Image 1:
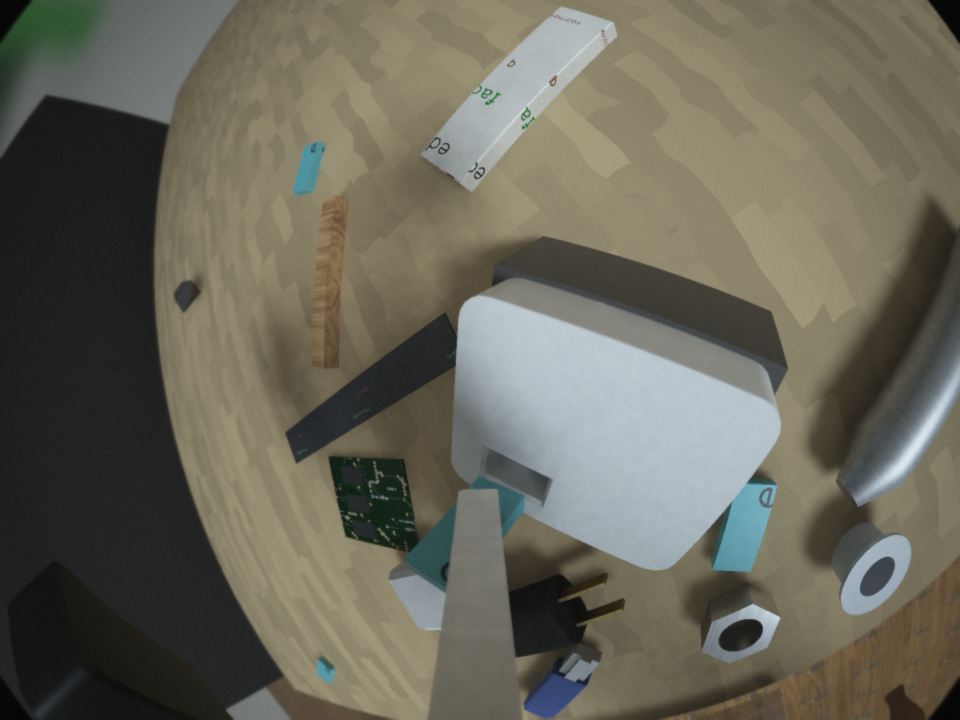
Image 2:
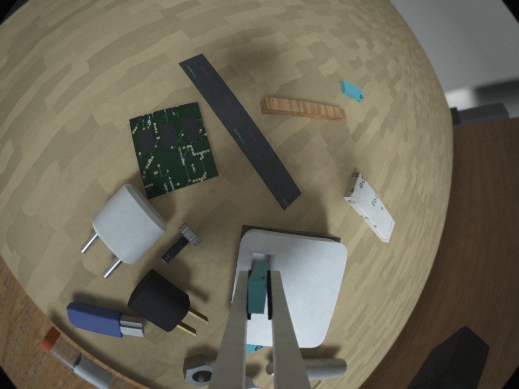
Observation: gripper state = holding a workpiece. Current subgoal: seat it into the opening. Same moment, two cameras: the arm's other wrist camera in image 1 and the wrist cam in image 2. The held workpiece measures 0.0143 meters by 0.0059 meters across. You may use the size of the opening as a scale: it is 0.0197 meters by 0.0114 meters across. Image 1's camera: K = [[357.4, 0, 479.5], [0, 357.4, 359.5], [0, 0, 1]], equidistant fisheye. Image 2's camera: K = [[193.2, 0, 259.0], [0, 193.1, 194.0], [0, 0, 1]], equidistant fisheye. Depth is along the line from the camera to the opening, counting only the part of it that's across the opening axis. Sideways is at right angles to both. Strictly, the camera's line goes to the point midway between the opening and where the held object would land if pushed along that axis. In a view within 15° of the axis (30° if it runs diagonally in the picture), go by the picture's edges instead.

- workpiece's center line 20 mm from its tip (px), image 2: (258,287)
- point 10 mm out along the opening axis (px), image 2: (260,276)
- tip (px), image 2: (261,274)
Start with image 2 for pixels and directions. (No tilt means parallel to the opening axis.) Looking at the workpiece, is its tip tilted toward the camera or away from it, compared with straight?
away
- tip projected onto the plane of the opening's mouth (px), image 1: (514,476)
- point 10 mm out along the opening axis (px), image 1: (495,500)
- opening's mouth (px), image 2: (260,270)
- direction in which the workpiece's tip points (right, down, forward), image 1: [0.57, -0.47, 0.67]
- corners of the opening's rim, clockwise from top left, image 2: (253,252), (273,255), (267,287), (248,284)
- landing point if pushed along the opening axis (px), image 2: (261,271)
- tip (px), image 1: (502,491)
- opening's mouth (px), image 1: (513,477)
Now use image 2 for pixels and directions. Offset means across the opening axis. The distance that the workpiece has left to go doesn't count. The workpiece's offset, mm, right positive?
0.7 mm
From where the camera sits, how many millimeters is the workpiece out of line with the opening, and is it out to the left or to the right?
0.7 mm, to the right
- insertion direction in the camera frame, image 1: [0.54, -0.41, 0.74]
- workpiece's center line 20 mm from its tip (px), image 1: (458,545)
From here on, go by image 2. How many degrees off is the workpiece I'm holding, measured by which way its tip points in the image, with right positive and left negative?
5°
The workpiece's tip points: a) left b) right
b
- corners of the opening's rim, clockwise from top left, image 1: (486,449), (548,480), (539,504), (482,474)
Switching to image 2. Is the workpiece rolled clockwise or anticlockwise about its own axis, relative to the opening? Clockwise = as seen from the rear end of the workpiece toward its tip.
anticlockwise
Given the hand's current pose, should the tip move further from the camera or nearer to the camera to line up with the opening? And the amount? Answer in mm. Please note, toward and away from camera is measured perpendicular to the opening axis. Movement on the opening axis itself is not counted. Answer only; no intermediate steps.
nearer, 0.2 mm
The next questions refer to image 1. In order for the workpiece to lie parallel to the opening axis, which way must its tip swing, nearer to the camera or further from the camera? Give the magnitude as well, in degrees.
further, 5°
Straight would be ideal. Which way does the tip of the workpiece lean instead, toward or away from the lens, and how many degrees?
Toward the lens, 5°
